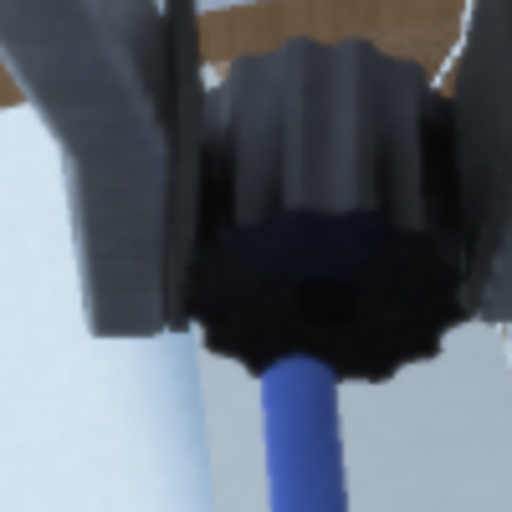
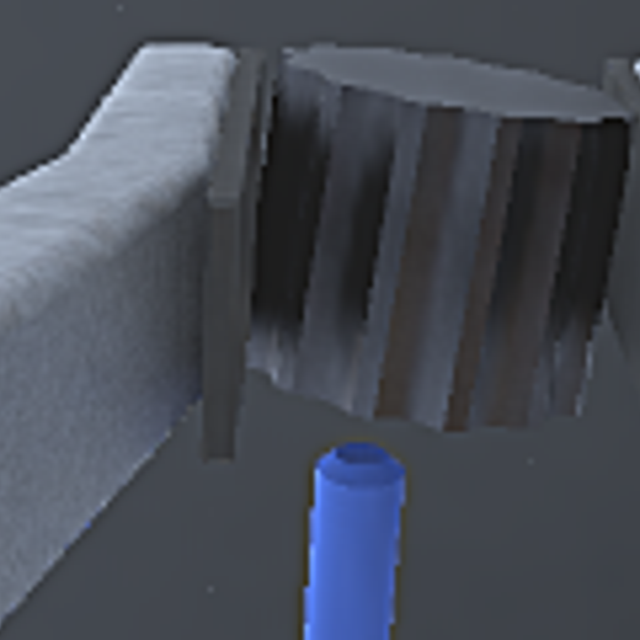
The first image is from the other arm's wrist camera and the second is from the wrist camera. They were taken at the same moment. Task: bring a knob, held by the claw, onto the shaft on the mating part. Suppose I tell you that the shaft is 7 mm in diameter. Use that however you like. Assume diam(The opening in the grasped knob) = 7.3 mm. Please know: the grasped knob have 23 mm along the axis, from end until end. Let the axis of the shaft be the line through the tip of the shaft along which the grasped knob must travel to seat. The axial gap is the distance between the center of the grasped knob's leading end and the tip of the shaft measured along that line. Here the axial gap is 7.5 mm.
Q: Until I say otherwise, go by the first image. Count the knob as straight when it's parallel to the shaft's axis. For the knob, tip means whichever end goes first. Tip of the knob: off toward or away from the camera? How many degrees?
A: Toward, 6°
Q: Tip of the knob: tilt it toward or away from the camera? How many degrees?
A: Away, 6°
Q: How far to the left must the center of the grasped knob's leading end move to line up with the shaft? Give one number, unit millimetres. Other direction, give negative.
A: +3.2
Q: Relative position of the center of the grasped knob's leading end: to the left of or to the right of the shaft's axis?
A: Right
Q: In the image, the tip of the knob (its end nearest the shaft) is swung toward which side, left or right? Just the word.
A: left
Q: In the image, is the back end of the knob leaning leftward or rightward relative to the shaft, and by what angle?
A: Rightward, 5°
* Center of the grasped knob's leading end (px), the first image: x=324, y=303
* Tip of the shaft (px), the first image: x=296, y=368
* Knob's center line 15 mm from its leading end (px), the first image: x=325, y=189
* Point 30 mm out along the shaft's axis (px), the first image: x=274, y=123
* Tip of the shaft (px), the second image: x=361, y=453
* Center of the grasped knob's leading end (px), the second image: x=410, y=368
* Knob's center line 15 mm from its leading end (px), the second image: x=442, y=184
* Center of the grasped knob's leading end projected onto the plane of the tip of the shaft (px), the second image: x=402, y=455
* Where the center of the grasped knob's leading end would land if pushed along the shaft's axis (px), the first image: x=331, y=368
